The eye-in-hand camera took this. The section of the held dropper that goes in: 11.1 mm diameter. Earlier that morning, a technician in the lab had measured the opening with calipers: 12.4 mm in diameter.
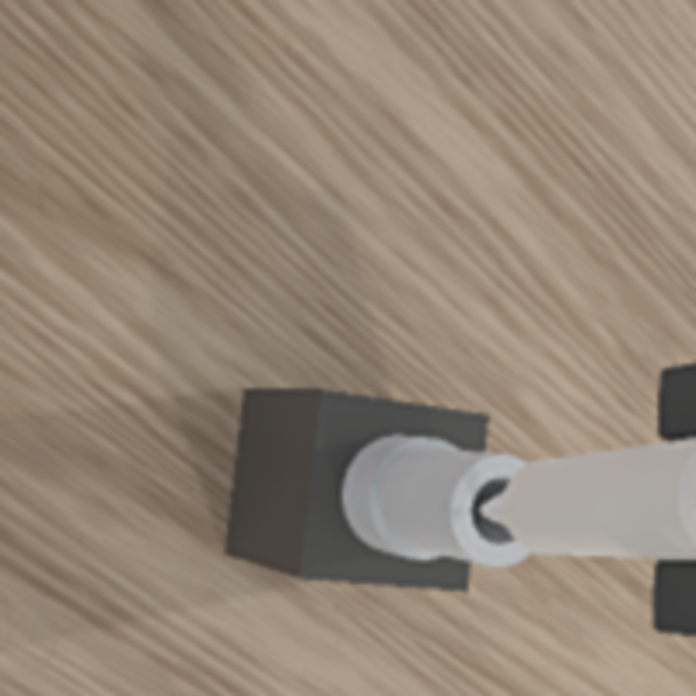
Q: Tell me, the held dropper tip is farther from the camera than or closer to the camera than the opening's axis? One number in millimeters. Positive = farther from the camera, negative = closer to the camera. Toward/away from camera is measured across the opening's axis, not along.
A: -4.1

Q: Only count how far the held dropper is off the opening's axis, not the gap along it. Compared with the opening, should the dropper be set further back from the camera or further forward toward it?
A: Further back

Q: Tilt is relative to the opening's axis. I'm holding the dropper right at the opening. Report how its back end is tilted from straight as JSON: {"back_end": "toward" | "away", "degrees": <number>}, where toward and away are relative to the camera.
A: {"back_end": "toward", "degrees": 11}

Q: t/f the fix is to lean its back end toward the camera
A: false

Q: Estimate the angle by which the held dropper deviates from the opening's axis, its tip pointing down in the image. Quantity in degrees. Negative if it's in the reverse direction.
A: 4
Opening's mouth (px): [501, 511]
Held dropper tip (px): [487, 510]
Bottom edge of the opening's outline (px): [495, 544]
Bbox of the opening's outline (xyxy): [471, 477, 530, 544]
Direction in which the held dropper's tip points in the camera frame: [-0.36, 0.00, 0.93]
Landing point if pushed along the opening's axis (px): [481, 509]
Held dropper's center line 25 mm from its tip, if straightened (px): [558, 521]
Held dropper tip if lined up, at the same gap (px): [506, 511]
